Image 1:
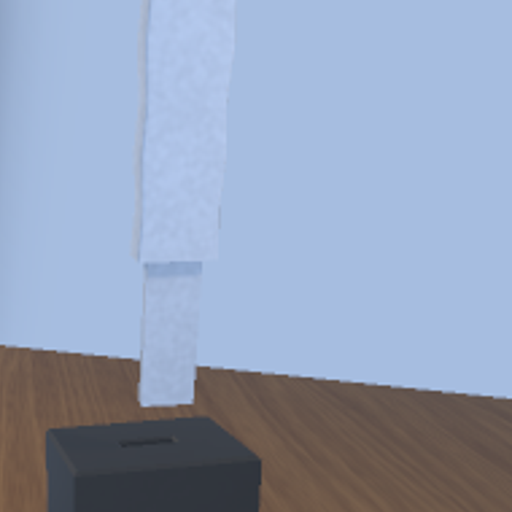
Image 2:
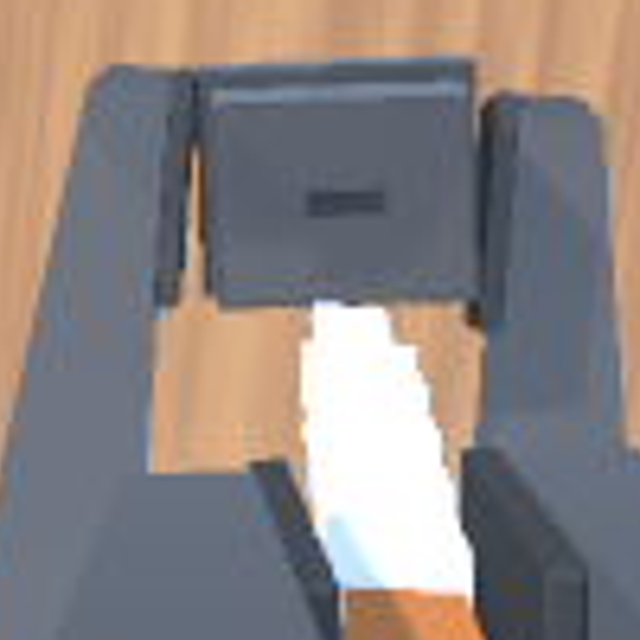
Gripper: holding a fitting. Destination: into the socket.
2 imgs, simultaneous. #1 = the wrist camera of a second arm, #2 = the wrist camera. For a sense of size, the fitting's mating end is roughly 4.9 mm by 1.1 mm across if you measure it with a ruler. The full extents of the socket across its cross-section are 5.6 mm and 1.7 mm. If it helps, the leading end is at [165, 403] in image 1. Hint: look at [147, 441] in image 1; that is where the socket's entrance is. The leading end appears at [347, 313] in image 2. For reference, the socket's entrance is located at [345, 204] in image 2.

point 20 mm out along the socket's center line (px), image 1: [150, 240]
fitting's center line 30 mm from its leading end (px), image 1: [185, 50]
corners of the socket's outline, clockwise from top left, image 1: [119, 440], [171, 436], [176, 441], [123, 446]
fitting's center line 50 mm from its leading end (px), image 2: [399, 601]
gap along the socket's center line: 5.9 mm
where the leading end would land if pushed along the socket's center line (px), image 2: [344, 299]
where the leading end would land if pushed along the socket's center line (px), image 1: [164, 462]
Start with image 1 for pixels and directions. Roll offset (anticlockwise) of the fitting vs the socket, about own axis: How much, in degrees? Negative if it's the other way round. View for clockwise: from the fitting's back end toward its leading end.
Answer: -4
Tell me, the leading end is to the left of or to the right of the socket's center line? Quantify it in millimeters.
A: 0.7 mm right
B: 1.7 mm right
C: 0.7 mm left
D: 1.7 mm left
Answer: B
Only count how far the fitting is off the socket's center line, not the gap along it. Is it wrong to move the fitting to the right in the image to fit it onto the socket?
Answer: Yes
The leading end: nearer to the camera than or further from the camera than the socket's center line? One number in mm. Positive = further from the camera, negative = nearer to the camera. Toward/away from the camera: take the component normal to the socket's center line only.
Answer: -6.6
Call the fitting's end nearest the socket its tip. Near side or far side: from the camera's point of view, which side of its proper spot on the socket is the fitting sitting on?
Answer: Near side
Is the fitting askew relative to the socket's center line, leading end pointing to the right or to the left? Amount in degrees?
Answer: left, 2 degrees
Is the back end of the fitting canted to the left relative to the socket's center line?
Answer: no
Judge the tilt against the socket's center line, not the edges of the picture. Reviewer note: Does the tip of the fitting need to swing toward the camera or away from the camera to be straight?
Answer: The tip needs to swing 6° toward the camera.
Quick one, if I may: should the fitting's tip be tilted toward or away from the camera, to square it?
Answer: Toward
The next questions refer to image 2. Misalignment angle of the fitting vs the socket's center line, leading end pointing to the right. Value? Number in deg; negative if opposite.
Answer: 0
